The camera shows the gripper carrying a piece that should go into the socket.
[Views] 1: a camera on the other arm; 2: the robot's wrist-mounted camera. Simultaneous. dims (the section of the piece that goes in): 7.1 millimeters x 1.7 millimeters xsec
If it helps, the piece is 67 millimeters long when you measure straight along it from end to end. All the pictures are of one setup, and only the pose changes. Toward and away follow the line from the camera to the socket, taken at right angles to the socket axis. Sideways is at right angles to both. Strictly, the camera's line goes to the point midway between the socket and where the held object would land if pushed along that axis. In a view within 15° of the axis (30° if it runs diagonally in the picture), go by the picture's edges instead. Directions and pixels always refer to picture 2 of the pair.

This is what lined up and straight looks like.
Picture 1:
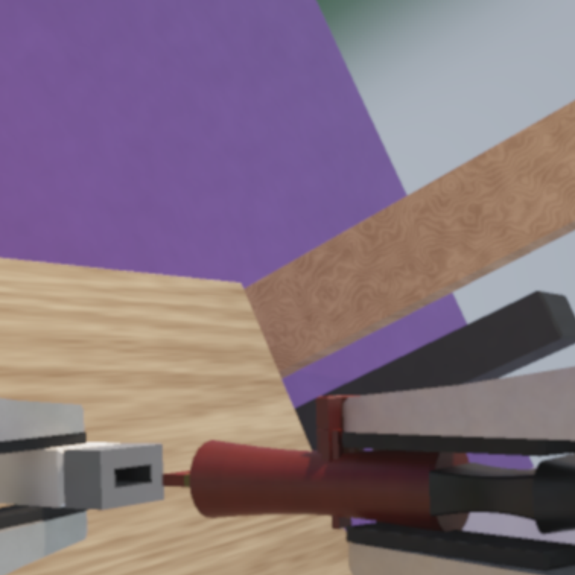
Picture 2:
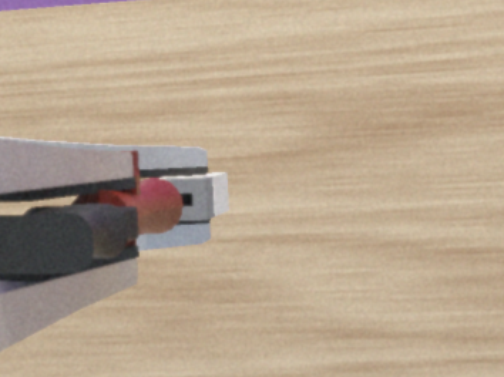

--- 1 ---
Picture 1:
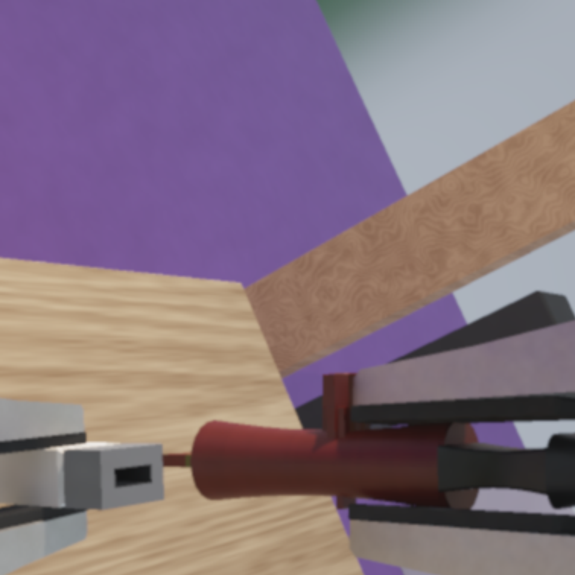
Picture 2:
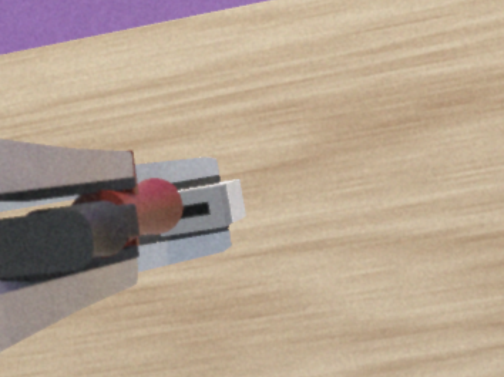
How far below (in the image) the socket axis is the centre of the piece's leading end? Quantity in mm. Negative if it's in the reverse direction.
-2.3

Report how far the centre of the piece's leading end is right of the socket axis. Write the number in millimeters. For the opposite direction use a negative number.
-3.0

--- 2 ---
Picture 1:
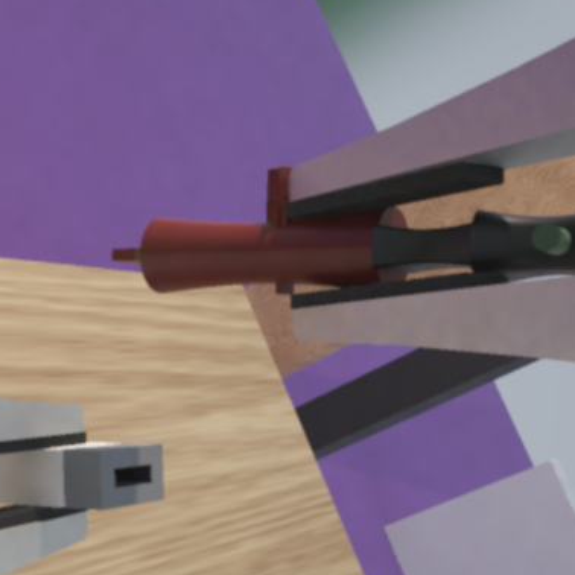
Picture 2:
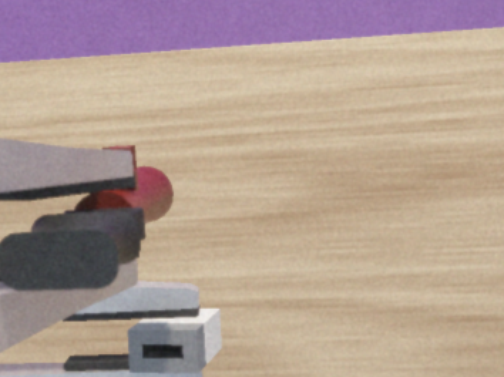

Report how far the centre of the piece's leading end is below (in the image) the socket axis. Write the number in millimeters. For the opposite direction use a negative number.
-28.0
